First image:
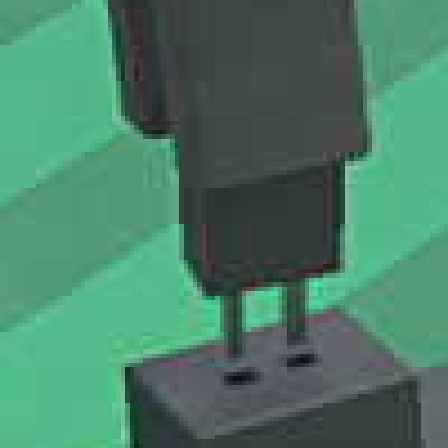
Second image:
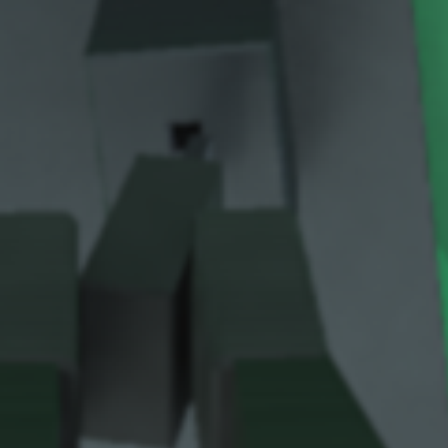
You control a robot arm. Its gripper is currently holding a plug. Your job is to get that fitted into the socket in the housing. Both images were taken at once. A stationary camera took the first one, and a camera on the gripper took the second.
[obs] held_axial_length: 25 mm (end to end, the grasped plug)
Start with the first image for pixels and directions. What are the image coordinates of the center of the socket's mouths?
(269, 367)
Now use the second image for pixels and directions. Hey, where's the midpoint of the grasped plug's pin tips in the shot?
(201, 176)
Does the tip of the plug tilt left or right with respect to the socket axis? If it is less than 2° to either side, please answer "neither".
Right
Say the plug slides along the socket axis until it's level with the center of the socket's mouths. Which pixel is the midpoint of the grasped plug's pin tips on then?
(202, 168)
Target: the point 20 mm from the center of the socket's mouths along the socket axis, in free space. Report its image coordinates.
(172, 314)
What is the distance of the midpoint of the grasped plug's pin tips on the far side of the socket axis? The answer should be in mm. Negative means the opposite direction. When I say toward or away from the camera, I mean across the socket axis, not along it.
0
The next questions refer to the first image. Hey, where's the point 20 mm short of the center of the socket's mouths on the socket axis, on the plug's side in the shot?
(251, 136)
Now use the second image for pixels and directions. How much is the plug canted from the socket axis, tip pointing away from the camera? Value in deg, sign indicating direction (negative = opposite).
-2
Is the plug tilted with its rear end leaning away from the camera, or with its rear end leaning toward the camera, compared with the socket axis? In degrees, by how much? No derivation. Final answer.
Away, 2°
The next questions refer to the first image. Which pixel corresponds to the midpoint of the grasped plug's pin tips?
(262, 347)
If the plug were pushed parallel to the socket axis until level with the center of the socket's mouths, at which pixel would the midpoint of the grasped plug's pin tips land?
(264, 362)
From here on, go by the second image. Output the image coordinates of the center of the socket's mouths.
(191, 169)
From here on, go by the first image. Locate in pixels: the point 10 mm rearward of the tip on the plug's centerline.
(262, 241)
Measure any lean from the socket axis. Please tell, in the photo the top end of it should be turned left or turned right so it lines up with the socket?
left
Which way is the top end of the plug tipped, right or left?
It's tipped right.
